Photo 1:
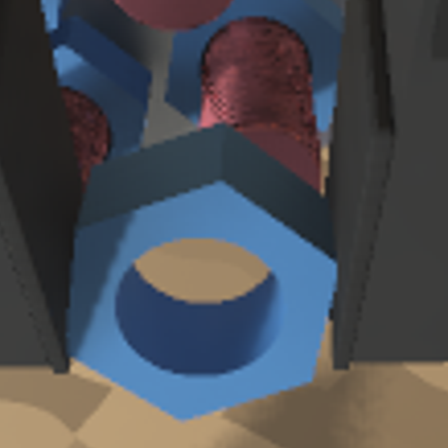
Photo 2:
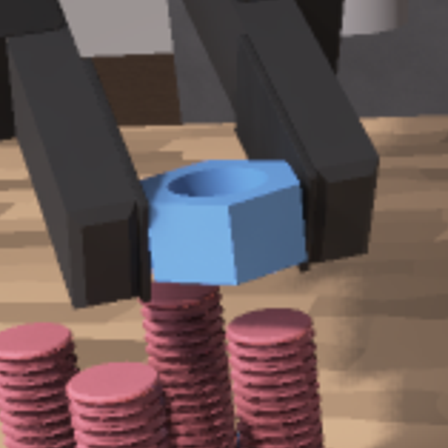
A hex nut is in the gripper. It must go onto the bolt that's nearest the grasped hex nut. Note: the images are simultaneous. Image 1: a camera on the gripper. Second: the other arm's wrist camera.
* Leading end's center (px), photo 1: (204, 240)
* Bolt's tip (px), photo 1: (260, 184)
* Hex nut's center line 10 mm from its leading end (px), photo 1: (201, 290)
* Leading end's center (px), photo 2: (226, 258)
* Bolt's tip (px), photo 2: (269, 322)
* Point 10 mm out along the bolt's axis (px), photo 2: (263, 268)
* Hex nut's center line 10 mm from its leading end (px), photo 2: (220, 202)
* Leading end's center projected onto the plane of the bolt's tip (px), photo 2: (234, 329)
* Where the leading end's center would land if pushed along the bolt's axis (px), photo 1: (207, 184)

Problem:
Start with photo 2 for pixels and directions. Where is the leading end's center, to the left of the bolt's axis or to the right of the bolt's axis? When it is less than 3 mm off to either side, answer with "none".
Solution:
Left
